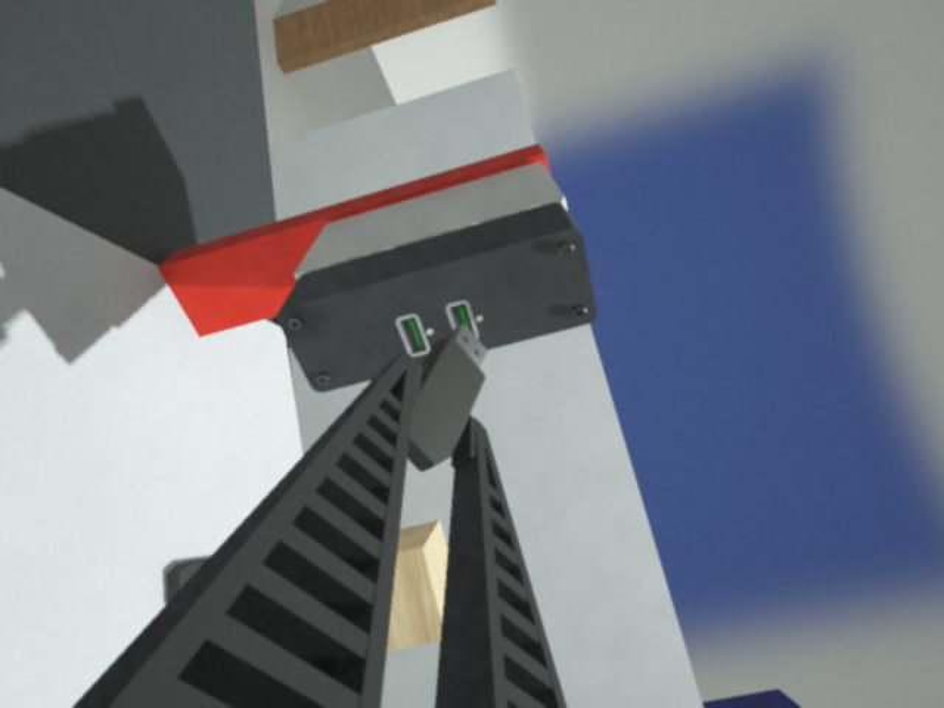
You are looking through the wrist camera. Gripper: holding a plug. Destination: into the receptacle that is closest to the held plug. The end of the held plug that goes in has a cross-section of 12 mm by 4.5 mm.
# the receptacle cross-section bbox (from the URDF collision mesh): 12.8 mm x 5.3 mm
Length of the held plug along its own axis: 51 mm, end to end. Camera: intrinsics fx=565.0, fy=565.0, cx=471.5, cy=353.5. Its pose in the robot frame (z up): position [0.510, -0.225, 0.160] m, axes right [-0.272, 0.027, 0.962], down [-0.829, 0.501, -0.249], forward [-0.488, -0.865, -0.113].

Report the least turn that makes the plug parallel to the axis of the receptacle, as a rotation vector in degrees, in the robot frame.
[17, 0, 1]

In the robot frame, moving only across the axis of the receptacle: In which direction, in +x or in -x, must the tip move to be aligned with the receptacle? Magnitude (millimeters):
+x, 3 mm

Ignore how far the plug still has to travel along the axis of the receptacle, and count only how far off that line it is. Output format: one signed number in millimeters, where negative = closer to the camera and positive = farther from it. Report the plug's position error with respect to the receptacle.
2

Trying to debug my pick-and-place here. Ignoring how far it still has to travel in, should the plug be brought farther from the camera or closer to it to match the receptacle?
Closer

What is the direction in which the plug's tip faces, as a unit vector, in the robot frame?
[-0.02, -0.95, 0.30]

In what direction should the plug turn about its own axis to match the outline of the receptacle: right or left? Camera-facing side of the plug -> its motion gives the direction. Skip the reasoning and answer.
Right

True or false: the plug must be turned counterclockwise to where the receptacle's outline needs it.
False

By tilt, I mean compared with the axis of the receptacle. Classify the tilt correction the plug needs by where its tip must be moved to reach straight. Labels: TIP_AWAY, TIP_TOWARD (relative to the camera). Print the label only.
TIP_AWAY

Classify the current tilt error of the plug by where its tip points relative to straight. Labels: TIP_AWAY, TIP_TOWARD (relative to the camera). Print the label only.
TIP_TOWARD

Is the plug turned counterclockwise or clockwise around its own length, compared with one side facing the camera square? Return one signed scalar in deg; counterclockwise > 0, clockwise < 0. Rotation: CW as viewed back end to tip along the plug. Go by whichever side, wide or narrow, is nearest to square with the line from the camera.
-27
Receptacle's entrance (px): (462, 322)
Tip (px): (470, 339)
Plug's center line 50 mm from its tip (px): (414, 448)
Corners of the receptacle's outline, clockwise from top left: (448, 307), (464, 303), (475, 337), (460, 341)
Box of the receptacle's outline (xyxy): [448, 303, 475, 341]
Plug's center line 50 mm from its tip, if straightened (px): (476, 443)
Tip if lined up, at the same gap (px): (462, 333)
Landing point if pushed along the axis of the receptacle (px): (470, 328)
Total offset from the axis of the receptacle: 3 mm
